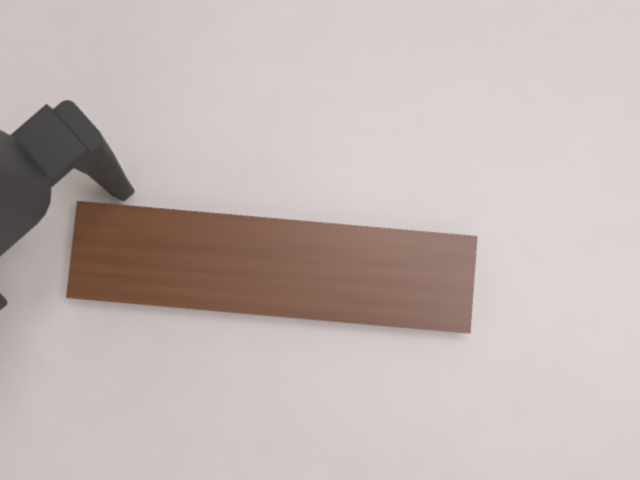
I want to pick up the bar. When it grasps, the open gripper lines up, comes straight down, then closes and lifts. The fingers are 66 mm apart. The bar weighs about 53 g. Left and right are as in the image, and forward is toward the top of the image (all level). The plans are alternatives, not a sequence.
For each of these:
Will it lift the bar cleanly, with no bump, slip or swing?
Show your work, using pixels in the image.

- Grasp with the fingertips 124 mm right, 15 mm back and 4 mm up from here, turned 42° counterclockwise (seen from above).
Open fingertips: [329, 351] and [345, 200]
Their height above the table: 9 mm
Way in: clear.
The fingers overlap it by 3 mm from their tips.
Width at the pads: 41 mm
Once gripped, the pads press on it head-on.
Weight: about 53 g
Center of mass: [273, 267], 28 mm horizontally from the middle of where it's gripped
The pads can hold that.
Answer: Yes

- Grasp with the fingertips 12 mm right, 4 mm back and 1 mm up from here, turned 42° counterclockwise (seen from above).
Open fingertips: [73, 324] and [92, 175]
Their height above the table: 6 mm
Way in: clear.
The fingers overlap it by 6 mm from their tips.
Width at the pads: 41 mm
Once gripped, the pads press on it head-on.
Weight: about 53 g
Center of mass: [273, 267], 84 mm horizontally from the middle of where it's gripped
The pads can hold that.
Answer: Yes
